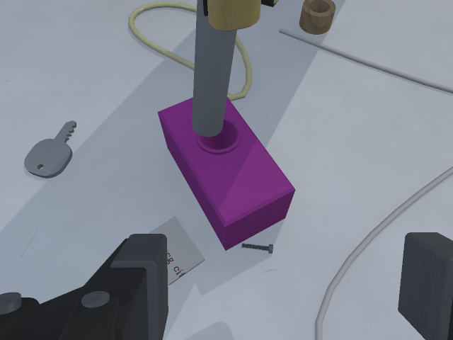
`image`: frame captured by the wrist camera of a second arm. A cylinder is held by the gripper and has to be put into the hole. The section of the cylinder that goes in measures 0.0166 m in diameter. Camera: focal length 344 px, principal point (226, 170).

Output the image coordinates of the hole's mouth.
(218, 133)
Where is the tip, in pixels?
(207, 125)
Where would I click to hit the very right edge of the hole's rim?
(236, 131)
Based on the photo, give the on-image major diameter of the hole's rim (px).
37 px
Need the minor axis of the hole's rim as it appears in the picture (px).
30 px
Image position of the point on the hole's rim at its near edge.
(219, 148)
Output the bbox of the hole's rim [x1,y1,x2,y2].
[199, 118, 236, 148]
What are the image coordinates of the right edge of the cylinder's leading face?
(222, 125)
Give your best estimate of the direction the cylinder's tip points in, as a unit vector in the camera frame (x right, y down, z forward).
[-0.11, 0.57, 0.81]
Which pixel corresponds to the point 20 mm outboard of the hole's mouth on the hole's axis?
(217, 109)
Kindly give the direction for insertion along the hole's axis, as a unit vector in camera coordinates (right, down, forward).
[0.01, 0.50, 0.86]
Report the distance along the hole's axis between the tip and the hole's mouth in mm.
4.2 mm
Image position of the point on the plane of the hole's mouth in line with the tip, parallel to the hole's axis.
(207, 129)
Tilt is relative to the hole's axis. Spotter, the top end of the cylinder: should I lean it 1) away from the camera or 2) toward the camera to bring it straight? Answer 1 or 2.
2
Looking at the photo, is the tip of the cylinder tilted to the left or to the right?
To the left.
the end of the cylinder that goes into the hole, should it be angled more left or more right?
right
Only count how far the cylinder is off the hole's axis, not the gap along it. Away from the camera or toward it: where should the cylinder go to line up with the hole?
Toward it
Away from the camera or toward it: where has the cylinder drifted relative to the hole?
Away from it
